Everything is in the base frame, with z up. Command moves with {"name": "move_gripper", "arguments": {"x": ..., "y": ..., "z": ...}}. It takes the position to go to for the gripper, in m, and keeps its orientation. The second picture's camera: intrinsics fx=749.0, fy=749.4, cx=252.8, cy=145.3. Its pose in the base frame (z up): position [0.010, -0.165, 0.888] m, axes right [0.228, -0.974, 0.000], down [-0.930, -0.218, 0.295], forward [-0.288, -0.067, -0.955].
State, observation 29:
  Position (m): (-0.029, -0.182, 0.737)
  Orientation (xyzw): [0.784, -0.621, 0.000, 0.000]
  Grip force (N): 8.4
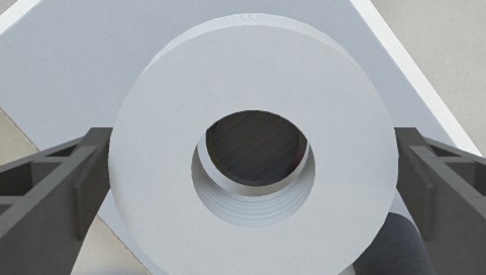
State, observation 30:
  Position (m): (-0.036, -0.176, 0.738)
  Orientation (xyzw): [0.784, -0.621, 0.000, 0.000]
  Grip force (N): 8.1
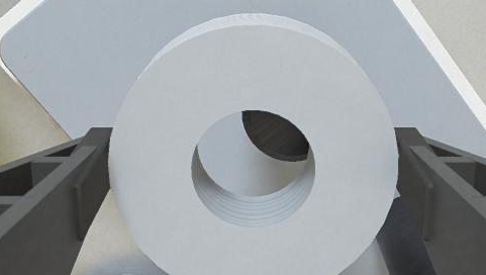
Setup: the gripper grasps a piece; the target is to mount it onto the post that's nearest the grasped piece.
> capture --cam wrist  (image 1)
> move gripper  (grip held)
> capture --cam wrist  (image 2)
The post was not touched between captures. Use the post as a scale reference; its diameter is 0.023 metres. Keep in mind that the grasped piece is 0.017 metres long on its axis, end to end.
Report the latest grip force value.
8.1 N
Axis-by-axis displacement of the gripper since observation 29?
(-0.007, 0.006, 0.001)
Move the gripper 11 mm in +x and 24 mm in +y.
{"name": "move_gripper", "arguments": {"x": -0.025, "y": -0.152, "z": 0.738}}
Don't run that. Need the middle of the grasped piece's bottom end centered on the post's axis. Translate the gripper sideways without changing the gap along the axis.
{"name": "move_gripper", "arguments": {"x": -0.029, "y": -0.183, "z": 0.738}}
